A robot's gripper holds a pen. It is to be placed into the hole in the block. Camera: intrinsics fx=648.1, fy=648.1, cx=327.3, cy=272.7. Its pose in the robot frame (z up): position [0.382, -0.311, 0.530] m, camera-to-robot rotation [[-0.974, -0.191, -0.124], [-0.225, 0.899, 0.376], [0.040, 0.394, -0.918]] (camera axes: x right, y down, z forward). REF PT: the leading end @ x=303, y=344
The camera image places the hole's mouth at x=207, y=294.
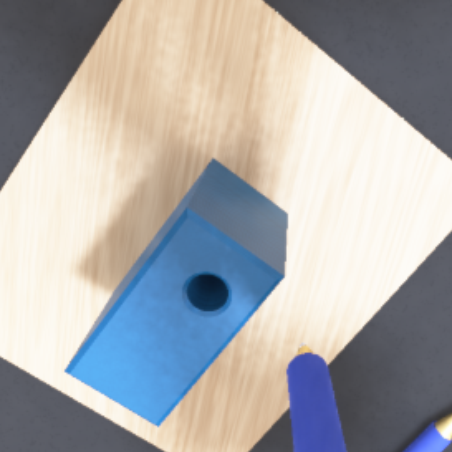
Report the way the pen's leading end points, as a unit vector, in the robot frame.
[0.05, 0.07, -1.00]
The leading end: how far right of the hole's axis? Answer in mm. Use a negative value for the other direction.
25.7
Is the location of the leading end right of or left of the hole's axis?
Right
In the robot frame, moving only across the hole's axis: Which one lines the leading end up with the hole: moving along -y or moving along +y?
-y
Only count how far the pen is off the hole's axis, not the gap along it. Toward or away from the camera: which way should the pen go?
Toward the camera
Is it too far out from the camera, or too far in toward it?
Too far out from the camera, 8.9 mm.
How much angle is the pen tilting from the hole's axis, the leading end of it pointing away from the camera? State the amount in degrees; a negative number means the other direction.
4
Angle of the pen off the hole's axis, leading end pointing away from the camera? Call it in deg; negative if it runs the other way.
4
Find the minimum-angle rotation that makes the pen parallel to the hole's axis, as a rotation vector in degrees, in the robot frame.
[-4, 3, 0]
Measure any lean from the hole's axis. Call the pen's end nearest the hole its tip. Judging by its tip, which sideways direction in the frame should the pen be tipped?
Right
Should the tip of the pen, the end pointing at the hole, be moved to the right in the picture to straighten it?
Yes
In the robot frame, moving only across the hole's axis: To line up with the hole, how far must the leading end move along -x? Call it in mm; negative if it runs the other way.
-26.2
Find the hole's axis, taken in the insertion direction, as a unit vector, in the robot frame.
[0.00, 0.00, -1.00]
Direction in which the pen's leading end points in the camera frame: [-0.11, -0.34, 0.93]
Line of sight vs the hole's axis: 26 deg
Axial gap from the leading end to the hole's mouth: 3.0 mm
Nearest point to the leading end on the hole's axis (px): x=205, y=299
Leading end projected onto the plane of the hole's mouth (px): x=303, y=338
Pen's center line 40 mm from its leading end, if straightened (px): x=304, y=443
